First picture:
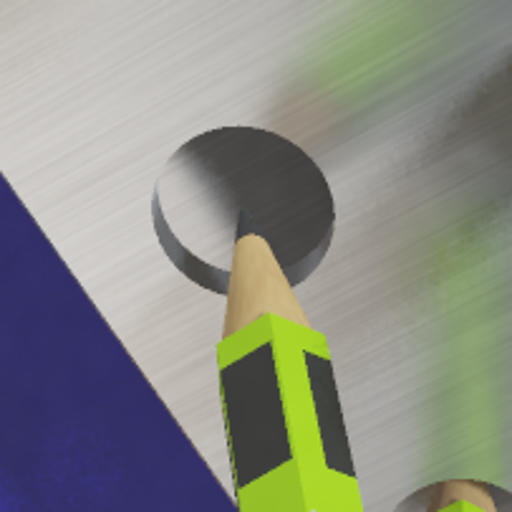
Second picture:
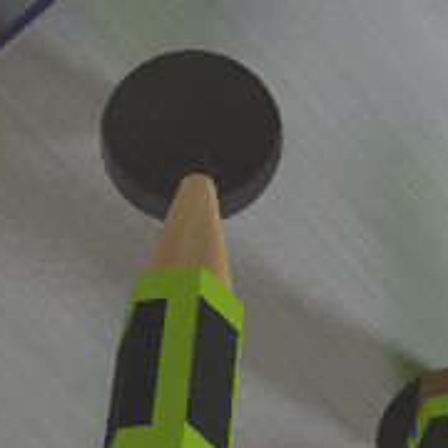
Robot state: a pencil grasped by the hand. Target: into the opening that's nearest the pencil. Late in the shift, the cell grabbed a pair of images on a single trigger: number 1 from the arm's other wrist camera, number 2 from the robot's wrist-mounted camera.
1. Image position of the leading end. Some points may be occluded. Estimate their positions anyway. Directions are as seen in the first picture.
(244, 215)
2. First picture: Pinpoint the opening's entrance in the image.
(243, 214)
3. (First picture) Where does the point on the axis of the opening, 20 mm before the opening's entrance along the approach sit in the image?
(225, 315)
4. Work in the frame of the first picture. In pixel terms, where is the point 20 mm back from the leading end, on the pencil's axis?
(267, 341)
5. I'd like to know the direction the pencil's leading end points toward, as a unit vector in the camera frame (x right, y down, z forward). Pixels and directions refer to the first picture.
[-0.17, -0.67, 0.72]
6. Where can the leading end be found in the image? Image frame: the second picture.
(202, 150)
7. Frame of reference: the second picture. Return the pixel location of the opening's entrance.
(191, 139)
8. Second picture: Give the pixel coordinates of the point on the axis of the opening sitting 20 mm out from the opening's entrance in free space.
(193, 235)
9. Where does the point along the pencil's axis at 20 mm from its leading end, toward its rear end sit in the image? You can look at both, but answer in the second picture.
(185, 287)
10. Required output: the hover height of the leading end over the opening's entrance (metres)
0.0021
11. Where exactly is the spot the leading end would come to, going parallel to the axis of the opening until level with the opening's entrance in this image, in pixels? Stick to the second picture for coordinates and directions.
(201, 141)
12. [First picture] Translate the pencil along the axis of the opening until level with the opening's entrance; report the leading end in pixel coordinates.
(246, 205)
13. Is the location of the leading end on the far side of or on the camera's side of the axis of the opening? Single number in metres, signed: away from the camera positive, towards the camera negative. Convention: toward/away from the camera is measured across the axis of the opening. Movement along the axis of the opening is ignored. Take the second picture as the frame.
+0.0002
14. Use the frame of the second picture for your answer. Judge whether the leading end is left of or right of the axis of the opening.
right
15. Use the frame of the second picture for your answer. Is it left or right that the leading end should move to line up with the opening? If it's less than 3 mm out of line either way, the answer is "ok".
ok
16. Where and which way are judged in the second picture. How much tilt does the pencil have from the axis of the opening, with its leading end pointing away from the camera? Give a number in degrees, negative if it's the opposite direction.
-10
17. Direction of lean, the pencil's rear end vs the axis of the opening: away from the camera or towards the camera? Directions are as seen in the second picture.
away
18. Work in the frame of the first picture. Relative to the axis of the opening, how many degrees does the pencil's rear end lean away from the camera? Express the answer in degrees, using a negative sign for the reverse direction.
+4
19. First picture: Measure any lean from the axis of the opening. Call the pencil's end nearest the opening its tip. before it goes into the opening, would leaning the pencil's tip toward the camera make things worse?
yes
